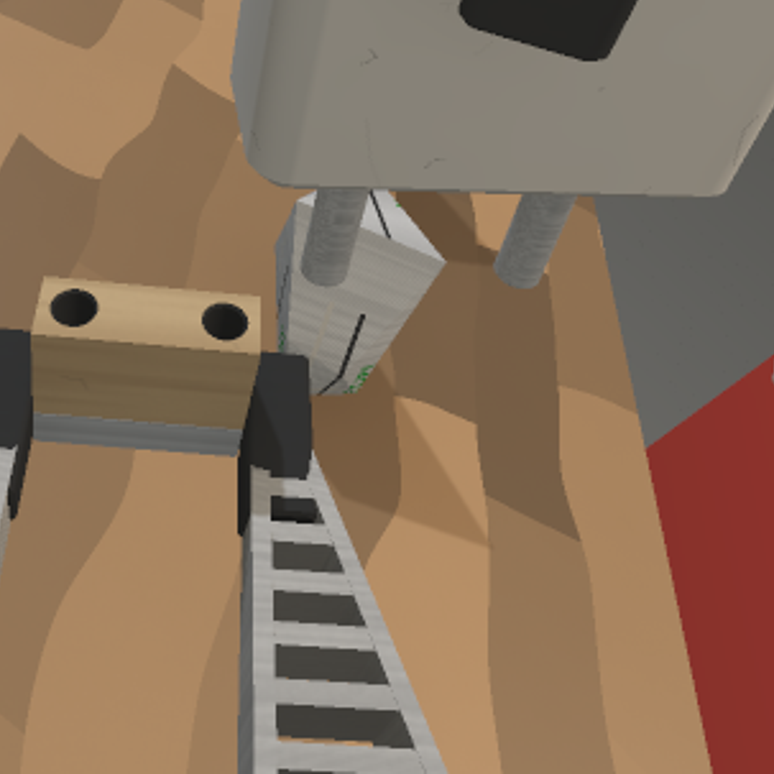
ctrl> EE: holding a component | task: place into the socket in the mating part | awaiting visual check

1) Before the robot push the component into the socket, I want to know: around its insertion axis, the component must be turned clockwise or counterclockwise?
Clockwise
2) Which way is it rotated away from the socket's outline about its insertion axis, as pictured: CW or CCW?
CCW
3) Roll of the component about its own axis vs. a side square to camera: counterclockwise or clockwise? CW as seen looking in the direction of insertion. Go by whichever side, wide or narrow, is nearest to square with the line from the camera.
Counterclockwise
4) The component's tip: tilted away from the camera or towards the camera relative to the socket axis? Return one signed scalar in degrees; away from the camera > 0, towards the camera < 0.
-4
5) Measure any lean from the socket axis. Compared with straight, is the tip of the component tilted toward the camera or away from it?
The tip is tilted 4° toward the camera.
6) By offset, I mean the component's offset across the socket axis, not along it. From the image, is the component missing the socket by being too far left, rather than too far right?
No
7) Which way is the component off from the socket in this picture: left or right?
right
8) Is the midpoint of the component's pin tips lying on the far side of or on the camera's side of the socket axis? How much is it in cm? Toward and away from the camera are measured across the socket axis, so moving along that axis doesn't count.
1.01 cm to the camera's side
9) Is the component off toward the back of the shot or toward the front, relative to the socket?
Toward the front
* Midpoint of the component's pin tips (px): [420, 274]
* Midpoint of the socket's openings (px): [150, 314]
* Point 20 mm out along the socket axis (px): [162, 200]
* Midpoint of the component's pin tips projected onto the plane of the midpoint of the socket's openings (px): [355, 439]
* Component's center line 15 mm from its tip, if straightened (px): [466, 155]
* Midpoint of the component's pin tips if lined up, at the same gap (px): [168, 143]
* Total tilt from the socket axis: 4°
